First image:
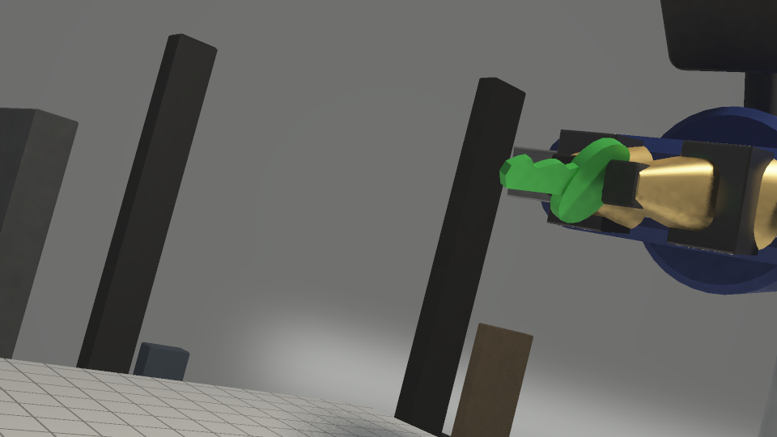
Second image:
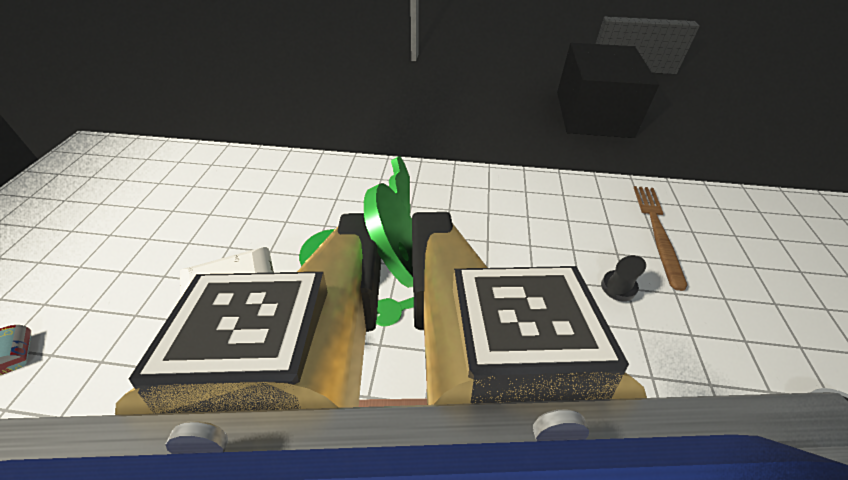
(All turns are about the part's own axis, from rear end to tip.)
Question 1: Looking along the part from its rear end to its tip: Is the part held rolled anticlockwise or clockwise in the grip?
anticlockwise
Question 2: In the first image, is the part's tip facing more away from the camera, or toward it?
toward
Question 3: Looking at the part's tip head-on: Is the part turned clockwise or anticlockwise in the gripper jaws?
clockwise
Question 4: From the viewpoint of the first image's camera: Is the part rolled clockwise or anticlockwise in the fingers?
clockwise
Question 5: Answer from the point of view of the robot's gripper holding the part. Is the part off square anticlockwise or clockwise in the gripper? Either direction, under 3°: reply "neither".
anticlockwise
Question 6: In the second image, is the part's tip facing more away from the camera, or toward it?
away
